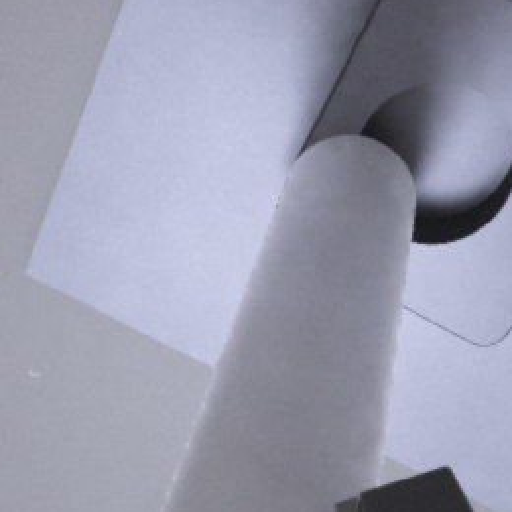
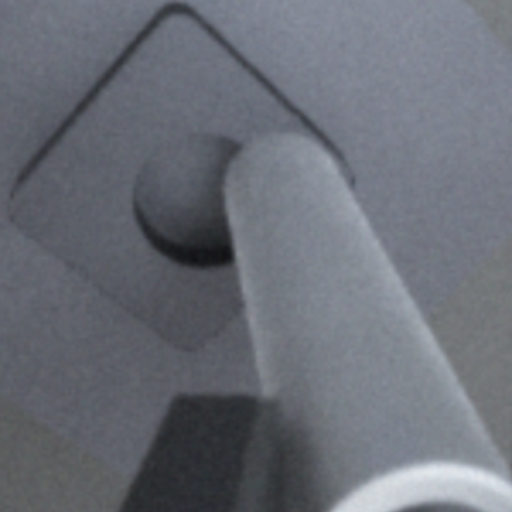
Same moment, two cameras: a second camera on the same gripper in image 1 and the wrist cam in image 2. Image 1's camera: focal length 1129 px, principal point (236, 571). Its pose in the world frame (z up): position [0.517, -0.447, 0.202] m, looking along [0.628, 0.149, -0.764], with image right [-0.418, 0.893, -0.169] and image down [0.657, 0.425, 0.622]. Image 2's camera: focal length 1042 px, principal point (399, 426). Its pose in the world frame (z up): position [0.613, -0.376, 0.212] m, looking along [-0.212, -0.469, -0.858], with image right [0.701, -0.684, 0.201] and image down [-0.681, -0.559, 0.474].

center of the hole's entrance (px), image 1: (434, 167)
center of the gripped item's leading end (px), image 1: (348, 202)
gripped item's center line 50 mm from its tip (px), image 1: (313, 344)
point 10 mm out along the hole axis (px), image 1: (432, 189)
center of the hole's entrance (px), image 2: (204, 202)
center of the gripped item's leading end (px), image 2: (282, 191)
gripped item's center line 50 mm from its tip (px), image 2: (318, 286)
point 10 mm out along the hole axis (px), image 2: (206, 219)
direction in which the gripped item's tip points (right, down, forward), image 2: [-0.20, -0.47, 0.86]
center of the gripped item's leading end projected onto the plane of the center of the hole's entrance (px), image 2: (282, 190)
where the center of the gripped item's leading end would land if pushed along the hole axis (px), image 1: (348, 201)
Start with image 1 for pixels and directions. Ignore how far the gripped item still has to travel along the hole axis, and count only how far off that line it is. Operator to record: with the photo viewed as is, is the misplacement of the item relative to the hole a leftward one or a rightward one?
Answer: Leftward
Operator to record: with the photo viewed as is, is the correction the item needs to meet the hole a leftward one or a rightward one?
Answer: Rightward
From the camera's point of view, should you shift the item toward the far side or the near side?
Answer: The near side
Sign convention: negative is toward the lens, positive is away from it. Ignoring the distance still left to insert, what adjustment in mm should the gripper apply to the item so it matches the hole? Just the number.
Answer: -7.7
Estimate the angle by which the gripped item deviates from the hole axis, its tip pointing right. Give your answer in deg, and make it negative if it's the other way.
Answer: 0.0
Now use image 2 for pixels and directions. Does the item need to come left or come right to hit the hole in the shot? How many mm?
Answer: Left, 14.8 mm
